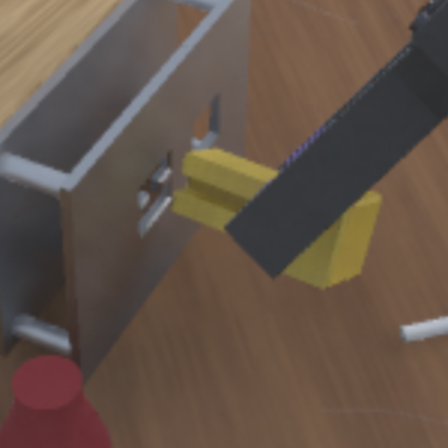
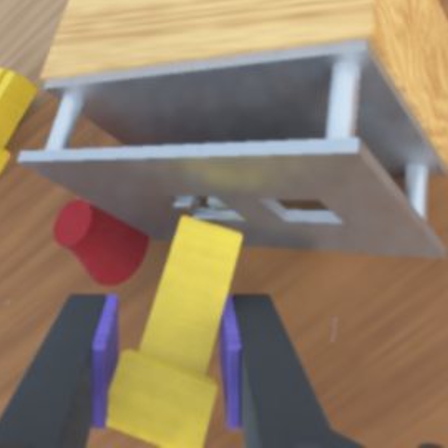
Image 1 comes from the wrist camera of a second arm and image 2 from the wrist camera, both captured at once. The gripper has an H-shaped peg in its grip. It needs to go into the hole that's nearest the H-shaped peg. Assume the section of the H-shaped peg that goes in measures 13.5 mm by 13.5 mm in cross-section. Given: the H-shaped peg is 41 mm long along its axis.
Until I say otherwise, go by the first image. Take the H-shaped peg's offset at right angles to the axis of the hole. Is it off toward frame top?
Yes

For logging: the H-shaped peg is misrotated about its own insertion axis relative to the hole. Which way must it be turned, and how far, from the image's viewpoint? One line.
counterclockwise 32 degrees

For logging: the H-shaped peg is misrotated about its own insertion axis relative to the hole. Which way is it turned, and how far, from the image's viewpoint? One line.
clockwise 32 degrees

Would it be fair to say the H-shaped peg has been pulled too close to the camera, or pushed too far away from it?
pushed

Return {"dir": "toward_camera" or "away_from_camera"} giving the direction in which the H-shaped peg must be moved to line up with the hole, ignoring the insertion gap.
{"dir": "toward_camera"}

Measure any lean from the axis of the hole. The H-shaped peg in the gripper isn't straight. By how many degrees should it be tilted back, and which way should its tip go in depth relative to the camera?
5°, tip toward the camera

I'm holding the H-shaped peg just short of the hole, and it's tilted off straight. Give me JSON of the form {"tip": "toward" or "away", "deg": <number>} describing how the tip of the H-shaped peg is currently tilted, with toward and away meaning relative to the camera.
{"tip": "away", "deg": 5}

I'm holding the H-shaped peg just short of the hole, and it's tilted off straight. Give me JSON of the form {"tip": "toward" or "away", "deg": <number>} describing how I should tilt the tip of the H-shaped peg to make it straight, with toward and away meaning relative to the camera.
{"tip": "toward", "deg": 5}

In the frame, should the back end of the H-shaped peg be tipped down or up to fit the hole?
up

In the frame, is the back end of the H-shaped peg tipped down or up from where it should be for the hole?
down

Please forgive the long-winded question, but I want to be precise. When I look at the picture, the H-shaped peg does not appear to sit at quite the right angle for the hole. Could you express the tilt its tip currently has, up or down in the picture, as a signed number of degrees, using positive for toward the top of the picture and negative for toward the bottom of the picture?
+2°
